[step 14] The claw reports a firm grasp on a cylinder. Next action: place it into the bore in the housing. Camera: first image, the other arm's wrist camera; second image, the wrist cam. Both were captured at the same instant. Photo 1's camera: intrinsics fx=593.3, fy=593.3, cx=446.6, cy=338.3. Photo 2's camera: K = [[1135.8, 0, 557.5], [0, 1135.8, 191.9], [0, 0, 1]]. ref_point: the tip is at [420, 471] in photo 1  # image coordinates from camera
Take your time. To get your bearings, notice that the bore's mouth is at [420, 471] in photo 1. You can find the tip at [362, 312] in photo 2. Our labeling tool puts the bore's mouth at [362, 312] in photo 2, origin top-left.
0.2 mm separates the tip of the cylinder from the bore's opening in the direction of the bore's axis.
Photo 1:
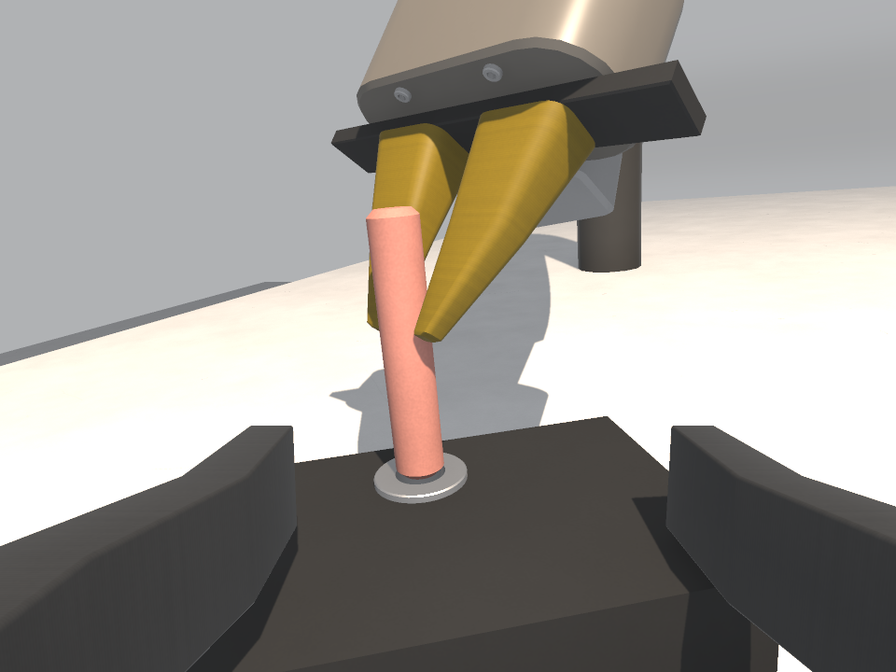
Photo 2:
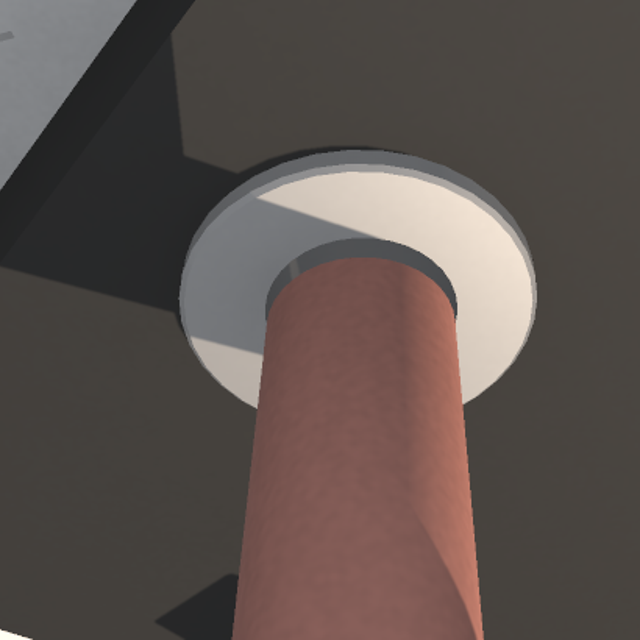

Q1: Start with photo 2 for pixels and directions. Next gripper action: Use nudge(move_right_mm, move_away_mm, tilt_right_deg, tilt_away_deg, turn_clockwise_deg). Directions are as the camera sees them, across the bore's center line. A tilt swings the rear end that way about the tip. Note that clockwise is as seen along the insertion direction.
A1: nudge(0.0, 0.2, 0, 0, 0)
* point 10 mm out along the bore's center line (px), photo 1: [416, 440]
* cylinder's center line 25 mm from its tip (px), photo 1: [411, 389]
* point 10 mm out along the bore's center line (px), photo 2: [361, 408]
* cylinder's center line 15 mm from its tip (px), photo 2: [360, 464]
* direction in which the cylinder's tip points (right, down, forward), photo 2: [-0.13, -0.58, 0.81]
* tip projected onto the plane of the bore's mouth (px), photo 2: [362, 310]
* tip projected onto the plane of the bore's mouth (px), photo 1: [420, 471]
